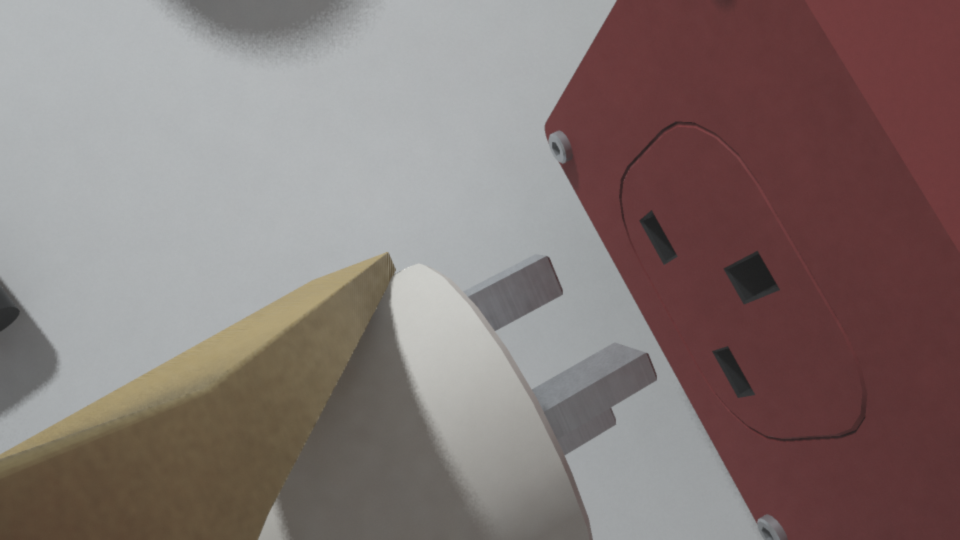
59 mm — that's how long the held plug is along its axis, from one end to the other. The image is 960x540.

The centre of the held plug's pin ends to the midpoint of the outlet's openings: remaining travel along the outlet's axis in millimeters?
15.1 mm
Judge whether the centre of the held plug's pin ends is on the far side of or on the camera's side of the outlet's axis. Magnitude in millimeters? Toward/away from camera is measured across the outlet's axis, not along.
8.3 mm to the far side
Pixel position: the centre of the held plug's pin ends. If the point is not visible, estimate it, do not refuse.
[610, 349]
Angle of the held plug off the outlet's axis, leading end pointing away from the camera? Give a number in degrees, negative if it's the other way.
2
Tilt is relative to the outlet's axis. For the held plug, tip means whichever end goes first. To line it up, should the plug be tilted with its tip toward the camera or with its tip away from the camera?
Tilt it 2° with its tip toward the camera.
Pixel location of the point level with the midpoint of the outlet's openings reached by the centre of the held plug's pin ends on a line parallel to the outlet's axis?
[698, 302]
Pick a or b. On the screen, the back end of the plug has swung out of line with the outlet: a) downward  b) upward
a
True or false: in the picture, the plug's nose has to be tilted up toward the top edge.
False
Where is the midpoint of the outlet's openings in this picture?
[723, 291]
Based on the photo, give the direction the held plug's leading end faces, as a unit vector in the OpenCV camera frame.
[0.86, -0.44, 0.28]
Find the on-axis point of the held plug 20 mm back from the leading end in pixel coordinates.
[487, 419]
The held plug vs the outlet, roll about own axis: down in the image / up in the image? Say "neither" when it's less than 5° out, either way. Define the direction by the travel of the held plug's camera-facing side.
Down
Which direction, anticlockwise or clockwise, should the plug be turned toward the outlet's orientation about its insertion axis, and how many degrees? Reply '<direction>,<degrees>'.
anticlockwise,21
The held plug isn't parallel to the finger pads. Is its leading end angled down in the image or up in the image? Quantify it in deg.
1° up
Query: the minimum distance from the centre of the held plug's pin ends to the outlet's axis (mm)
8.3
